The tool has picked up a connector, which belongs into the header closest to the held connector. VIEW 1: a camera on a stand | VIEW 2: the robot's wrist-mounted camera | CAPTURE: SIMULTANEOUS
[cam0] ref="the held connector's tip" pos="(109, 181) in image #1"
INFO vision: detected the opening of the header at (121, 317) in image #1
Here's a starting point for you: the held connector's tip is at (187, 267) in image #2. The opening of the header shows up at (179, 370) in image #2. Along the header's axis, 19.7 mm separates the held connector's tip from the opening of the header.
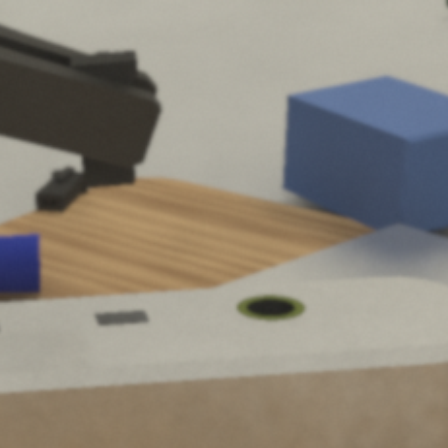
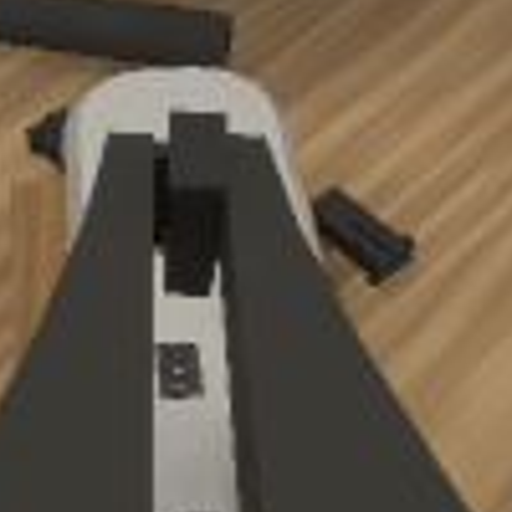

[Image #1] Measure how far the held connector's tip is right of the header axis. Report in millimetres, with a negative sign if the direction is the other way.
-1.8
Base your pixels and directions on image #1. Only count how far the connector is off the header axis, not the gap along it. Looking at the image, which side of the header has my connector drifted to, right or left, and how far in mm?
Left, 1.8 mm
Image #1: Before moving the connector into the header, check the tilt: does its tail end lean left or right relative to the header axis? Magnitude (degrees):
3° left
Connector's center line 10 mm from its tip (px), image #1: (105, 108)
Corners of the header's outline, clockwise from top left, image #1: (93, 313), (144, 309), (150, 322), (98, 326)
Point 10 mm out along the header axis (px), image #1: (122, 250)
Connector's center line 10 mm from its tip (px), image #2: (193, 199)
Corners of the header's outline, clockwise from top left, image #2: (154, 344), (197, 341), (205, 396), (160, 399)
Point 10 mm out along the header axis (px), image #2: (182, 314)
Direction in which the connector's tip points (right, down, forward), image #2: [-0.03, 0.60, 0.80]
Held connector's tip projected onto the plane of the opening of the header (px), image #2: (180, 384)
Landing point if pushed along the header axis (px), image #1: (108, 318)
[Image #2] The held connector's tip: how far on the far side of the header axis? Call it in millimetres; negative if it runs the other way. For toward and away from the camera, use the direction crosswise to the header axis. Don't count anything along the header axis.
-1.8
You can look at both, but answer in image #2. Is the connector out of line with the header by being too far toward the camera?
Yes
